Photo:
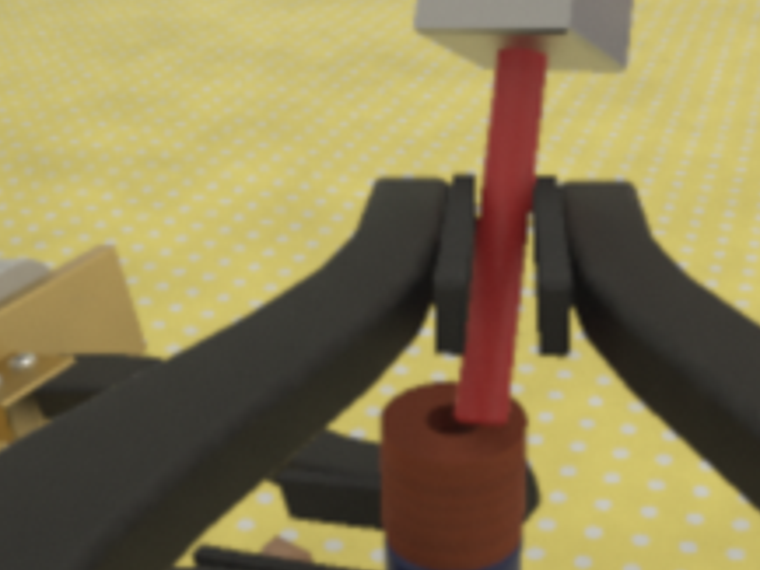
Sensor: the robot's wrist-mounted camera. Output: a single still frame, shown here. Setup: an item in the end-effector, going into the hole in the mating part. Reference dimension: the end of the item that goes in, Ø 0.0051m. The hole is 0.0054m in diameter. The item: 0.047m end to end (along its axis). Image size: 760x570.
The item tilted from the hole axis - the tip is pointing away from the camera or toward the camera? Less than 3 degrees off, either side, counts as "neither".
toward

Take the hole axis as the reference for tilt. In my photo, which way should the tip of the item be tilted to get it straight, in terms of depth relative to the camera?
Away from the camera

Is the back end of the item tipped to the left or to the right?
right

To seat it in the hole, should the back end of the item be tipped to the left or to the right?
left

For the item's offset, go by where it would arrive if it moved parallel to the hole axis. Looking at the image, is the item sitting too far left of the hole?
No

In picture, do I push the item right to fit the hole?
No

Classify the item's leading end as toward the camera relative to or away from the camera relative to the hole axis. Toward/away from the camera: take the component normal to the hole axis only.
toward

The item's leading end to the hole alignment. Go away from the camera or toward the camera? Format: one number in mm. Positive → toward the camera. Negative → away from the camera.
-2.1
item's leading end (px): (480, 422)
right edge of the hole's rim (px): (482, 419)
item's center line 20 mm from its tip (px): (504, 212)
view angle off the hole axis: 56 degrees
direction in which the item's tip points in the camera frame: [-0.11, 0.98, -0.17]
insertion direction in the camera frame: [-0.02, 0.94, 0.34]
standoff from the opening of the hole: 1.2 mm
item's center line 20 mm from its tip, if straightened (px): (483, 231)
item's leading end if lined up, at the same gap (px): (453, 409)
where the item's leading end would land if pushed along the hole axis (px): (480, 432)
